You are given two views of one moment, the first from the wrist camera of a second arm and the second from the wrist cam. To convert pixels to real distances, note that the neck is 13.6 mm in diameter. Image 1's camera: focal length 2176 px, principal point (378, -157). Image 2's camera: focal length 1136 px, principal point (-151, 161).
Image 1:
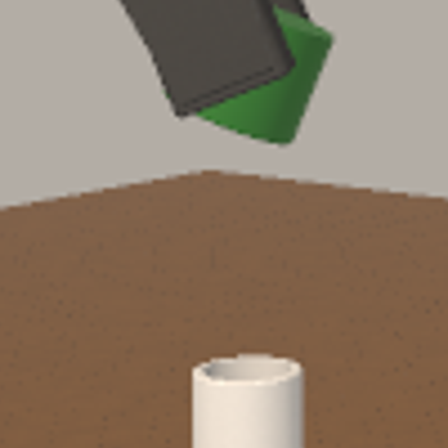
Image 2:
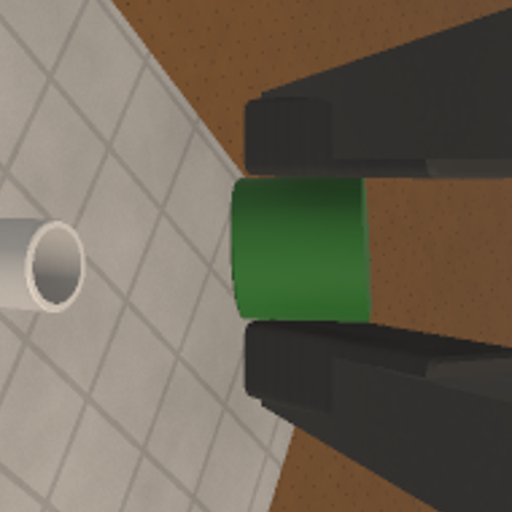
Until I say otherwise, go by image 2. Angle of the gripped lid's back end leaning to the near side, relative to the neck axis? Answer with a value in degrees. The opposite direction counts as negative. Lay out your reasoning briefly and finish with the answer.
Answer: If it were straight, the gripped lid would be seen about 60° from end-on
It's seen about 82° from end-on
Its back end leans 82 - 60 = 22° to the far side, so its leading end points to the near side
So: -22

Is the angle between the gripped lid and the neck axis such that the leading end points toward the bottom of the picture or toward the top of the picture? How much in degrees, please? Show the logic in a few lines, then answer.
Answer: Leading end at (240, 248)
10 mm back along its center line: (327, 247)
If it were straight, that would be at (317, 251)
The difference has a component of 4.7 px toward the top of the picture
At about 8.42 px/mm, that's 4.7 / 8.42 = 0.6 mm
Its back end leans asin(0.6 / 10) = 3° that way, so its leading end points toward the bottom of the picture
So: 3 deg down

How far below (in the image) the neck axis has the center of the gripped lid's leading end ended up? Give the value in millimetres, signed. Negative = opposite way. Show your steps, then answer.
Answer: Leading end at (240, 248), neck at (57, 265)
Gap along the axis ≈ 30.6 mm
Pushed straight on, it lands at (46, 241)
Its miss has a component of 23.9 px toward the top of the picture
Scale that way ≈ 6.9 px/mm
Offset = 23.9 / 6.9 = 3.5 mm
So: -3.5

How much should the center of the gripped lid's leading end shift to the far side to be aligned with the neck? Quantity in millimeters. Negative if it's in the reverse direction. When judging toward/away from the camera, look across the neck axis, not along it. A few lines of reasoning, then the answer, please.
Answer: Image 2: leading end at (240, 248), neck at (57, 265)
Image 1: leading end at (227, 118), neck at (247, 369)
Let g be the gap along the axis, d the offset away from image 2's camera, and s the offset downward in image 2
s ≈ -3.5 mm
In image 2 it looks 22.2 mm out along the axis: 0.78 g + 0.63 d + 0.01 s = 22.2
In image 1 it looks -1.8 mm across the axis (right is positive): 0.98 d - 0.22 s = -1.8
Solving: g = 30.6 mm, d = -2.6 mm
So: 2.6

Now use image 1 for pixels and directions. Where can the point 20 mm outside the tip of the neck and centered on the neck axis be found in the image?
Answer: (243, 207)

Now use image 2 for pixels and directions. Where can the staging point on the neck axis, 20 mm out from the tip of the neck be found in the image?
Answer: (176, 272)

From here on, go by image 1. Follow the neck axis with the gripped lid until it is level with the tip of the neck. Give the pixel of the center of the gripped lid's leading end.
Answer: (232, 362)

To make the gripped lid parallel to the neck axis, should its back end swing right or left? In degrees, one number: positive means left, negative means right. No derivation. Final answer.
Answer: 23

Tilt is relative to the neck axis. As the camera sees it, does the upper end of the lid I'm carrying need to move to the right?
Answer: No

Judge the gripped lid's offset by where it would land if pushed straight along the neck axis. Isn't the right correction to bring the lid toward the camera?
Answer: Yes

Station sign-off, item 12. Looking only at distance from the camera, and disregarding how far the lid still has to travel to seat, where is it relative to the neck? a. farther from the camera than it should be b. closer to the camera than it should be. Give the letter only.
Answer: a
